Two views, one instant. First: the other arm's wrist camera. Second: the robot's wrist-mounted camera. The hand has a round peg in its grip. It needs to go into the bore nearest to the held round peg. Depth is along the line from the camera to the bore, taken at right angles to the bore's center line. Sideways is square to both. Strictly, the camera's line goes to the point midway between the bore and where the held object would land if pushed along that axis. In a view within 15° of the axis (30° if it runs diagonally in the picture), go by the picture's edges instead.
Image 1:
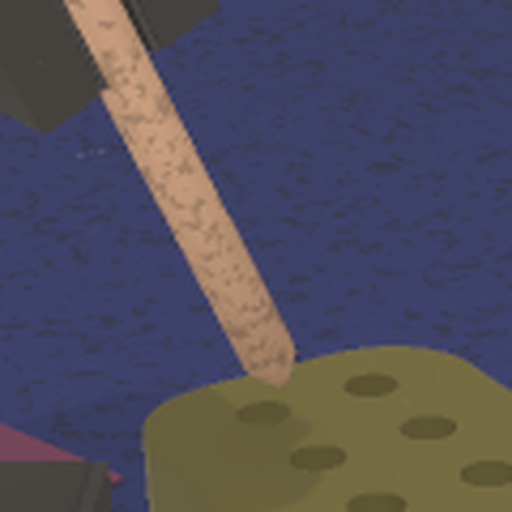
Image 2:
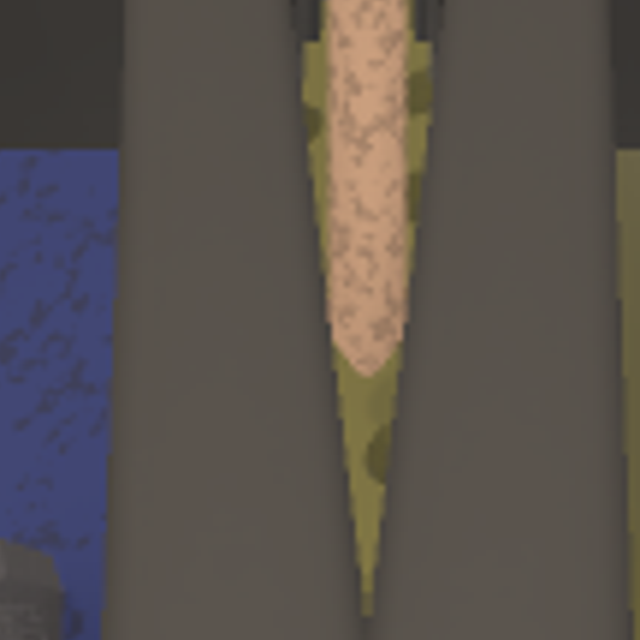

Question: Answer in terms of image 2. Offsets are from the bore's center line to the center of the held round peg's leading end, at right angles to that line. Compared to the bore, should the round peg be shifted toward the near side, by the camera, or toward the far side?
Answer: Toward the near side, 3.4 mm.
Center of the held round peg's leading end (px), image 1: (281, 379)
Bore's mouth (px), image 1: (264, 413)
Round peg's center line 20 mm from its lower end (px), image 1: (210, 243)
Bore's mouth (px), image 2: (400, 448)
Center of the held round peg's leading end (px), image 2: (367, 367)
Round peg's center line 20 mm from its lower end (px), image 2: (367, 132)
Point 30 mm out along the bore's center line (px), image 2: (224, 156)
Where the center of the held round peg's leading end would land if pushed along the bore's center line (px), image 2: (394, 412)
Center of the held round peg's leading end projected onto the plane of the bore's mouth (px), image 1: (284, 423)
